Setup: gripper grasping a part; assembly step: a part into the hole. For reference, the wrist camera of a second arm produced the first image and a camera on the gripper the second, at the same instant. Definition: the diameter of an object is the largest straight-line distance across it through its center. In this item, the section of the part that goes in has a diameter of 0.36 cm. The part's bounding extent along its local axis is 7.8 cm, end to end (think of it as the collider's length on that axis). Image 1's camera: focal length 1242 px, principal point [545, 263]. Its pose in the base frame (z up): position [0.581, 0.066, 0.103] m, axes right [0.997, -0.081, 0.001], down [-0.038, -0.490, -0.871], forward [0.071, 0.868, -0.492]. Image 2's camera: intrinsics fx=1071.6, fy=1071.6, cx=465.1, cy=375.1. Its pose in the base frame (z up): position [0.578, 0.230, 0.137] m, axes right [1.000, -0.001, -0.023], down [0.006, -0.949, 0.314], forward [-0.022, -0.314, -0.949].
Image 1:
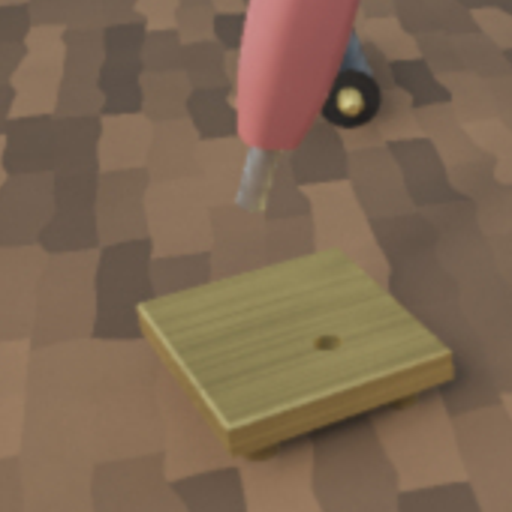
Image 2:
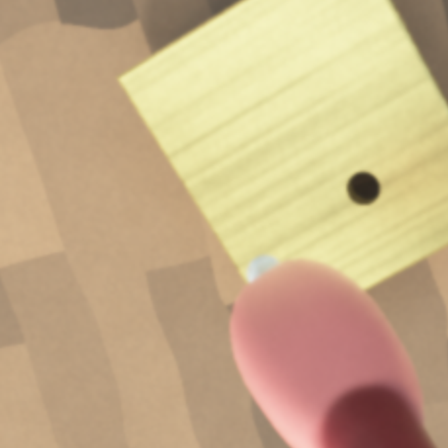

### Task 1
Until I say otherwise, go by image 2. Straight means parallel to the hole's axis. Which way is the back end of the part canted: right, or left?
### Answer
It's canted right.
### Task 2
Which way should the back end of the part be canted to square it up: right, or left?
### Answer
It should be canted left.
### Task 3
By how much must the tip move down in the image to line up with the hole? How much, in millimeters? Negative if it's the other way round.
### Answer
-5
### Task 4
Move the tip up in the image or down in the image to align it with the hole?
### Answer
up
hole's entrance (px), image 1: [327, 342]
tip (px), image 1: [250, 205]
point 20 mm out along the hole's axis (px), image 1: [314, 213]
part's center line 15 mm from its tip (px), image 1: [279, 98]
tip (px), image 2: [265, 272]
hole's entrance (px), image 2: [363, 188]
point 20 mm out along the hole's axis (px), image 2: [341, 218]
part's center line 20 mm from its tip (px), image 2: [300, 326]
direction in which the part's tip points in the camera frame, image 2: [-0.31, -0.31, 0.90]
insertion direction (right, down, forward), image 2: [0.02, -0.31, 0.95]
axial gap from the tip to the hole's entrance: 24 mm
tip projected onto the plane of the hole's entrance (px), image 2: [305, 228]
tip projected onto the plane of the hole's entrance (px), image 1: [271, 364]
